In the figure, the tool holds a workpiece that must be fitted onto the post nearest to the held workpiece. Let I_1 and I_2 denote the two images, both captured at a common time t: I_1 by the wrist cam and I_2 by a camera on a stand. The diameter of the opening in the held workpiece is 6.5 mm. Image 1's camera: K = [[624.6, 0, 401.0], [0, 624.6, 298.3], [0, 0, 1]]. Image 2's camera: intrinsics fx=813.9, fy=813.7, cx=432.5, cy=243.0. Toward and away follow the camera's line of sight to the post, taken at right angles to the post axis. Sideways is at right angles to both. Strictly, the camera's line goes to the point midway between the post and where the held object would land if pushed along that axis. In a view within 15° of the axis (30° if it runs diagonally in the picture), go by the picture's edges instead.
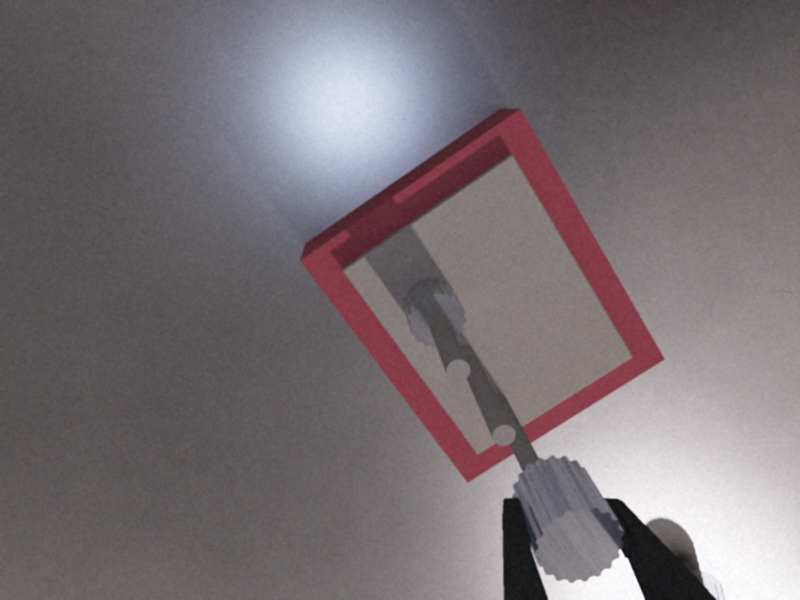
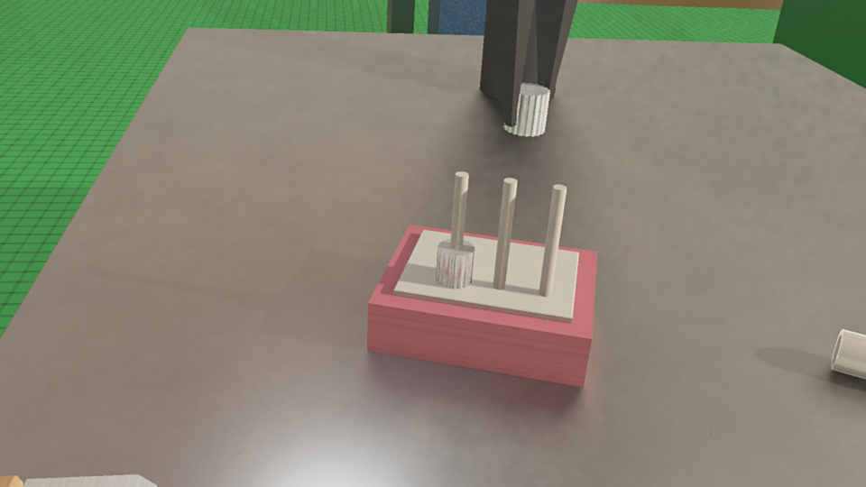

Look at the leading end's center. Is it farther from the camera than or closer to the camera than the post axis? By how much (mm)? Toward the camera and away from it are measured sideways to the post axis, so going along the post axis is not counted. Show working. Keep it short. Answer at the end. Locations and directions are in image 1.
Image 1: leading end at [551, 490], post at [504, 435]
Image 2: leading end at [524, 129], post at [510, 180]
Let g be the gap along the axis, d the offset away from image 1's camera, and s the offset to the right in image 1
s ≈ 4.3 mm
In image 1 it looks 15.4 mm out along the axis: 0.54 g + 0.84 d - 0.02 s = 15.4
In image 2 it looks 24.1 mm out along the axis: 0.92 g - 0.08 d + 0.39 s = 24.1
Solving: g = 24.6 mm, d = 2.6 mm
Final answer: 2.6 mm farther

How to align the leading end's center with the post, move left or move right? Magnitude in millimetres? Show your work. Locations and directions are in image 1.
Leading end at [551, 490], post at [504, 435]
Gap along the axis ≈ 24.6 mm
Pushed straight on, it lands at [522, 436]
Its miss has a component of 16.3 px right
Scale that way ≈ 3.75 px/mm
Offset = 16.3 / 3.75 = 4.3 mm
Final answer: 4.3 mm left
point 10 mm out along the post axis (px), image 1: [513, 455]
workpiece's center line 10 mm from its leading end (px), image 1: [565, 518]
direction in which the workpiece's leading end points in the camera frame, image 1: [-0.08, -0.31, 0.95]
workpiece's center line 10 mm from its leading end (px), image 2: [526, 108]
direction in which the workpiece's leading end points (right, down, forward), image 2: [-0.06, 0.87, 0.48]
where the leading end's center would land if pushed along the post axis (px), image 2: [518, 178]

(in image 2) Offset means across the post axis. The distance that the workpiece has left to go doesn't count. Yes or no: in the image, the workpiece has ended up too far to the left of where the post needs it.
No

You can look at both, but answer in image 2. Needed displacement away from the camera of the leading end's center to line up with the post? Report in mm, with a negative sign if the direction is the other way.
-3.7
